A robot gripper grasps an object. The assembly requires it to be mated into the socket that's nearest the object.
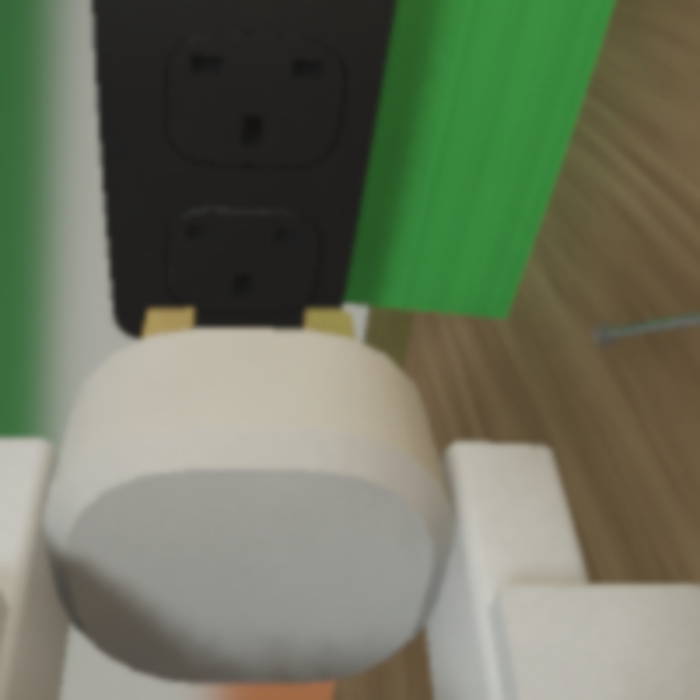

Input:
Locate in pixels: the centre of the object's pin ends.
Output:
(249, 374)

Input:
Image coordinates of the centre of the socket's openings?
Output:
(254, 103)

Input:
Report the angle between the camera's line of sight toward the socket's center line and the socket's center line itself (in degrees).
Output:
25.4

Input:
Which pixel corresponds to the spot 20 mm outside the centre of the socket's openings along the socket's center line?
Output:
(253, 143)

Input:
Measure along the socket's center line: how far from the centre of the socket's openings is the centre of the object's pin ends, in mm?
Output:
85 mm

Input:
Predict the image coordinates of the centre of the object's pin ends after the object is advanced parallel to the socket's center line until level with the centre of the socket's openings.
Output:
(252, 116)

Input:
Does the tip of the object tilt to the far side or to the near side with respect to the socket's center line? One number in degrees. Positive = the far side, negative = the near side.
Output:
10.5

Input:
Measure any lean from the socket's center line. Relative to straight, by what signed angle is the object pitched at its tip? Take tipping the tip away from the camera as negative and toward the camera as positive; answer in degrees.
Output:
-10.5°

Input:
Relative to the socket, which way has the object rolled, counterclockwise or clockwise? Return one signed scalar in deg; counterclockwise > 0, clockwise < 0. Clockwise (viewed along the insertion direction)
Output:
2.6

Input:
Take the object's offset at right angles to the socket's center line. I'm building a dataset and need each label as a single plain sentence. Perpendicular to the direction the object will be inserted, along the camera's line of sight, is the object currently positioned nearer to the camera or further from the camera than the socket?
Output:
It is positioned further from the camera.
